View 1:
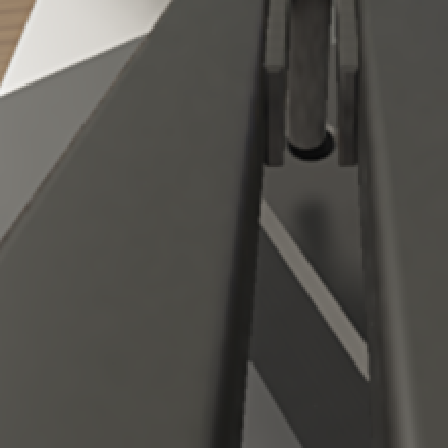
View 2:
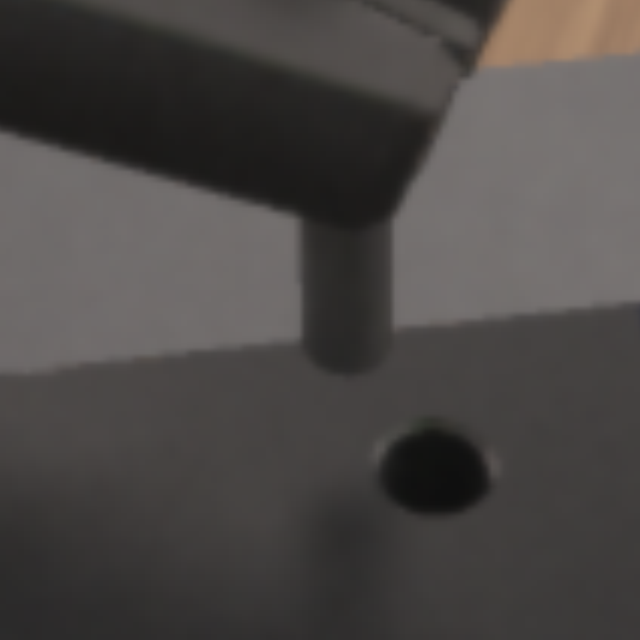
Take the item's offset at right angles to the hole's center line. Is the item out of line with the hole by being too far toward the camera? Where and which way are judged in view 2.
No
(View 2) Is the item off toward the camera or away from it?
away
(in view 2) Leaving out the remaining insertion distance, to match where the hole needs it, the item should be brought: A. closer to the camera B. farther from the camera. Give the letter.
A
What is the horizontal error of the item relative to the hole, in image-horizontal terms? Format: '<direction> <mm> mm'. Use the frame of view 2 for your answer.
left 4.7 mm
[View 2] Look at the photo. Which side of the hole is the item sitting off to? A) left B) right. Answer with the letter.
A
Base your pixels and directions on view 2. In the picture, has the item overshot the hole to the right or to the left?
It has overshot to the left.
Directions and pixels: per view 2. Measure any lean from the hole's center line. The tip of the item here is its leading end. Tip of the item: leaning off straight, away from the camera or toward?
Away
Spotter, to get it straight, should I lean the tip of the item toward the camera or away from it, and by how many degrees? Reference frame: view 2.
Toward the camera, 3.5°
